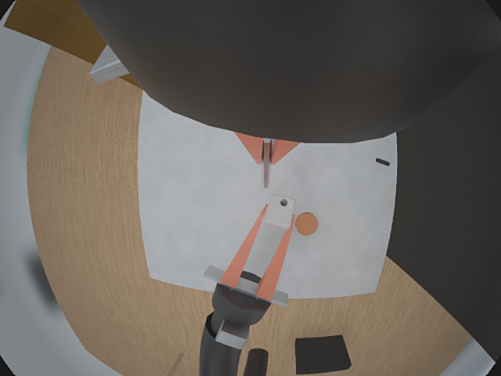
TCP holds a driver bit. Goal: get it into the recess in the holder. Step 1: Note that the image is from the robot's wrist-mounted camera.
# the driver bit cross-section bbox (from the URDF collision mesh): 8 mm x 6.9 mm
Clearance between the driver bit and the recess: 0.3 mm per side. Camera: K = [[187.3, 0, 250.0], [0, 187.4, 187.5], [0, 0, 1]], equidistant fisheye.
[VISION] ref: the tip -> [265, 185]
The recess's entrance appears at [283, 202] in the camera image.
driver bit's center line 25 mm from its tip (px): [266, 173]
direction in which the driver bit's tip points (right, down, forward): [0.06, 0.41, 0.91]

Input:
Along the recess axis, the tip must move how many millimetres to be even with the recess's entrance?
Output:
Unclear from this far: about 0 to 13 mm. A closer look would help.
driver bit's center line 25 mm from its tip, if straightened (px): [267, 173]
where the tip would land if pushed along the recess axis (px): [265, 185]

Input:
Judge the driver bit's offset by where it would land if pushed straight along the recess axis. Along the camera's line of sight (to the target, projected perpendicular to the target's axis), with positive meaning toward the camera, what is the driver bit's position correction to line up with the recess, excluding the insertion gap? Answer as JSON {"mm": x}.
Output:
{"mm": 12.6}

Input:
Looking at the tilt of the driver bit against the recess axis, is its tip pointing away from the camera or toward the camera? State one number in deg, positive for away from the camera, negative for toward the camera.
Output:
0

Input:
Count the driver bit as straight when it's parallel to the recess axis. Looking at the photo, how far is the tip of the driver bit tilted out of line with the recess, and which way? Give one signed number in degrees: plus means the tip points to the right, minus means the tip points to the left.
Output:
2°

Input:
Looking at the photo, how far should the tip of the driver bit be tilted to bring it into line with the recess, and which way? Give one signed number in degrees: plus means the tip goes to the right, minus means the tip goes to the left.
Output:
-2°

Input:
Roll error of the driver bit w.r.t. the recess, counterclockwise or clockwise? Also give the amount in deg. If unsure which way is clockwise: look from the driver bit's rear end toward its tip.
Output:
Unclear from this view: somewhere between 10° clockwise and 21° counterclockwise. A closer look or another angle would help.
